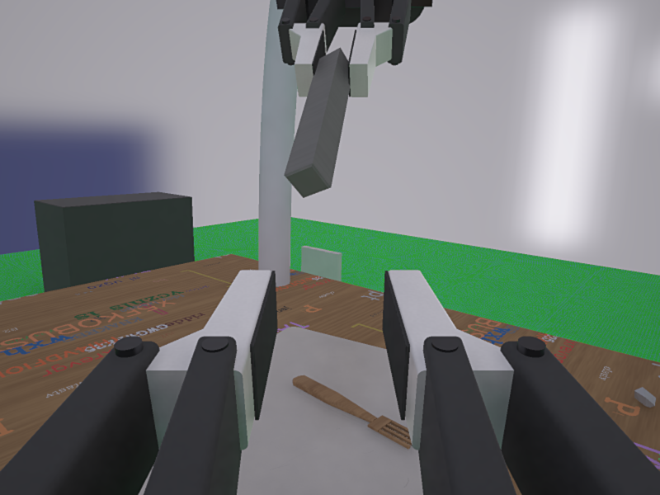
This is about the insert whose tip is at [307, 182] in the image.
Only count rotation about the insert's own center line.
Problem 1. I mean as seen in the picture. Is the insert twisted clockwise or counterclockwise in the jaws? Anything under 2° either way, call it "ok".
counterclockwise
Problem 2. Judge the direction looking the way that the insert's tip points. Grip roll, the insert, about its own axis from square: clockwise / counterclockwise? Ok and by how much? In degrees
clockwise, 28°
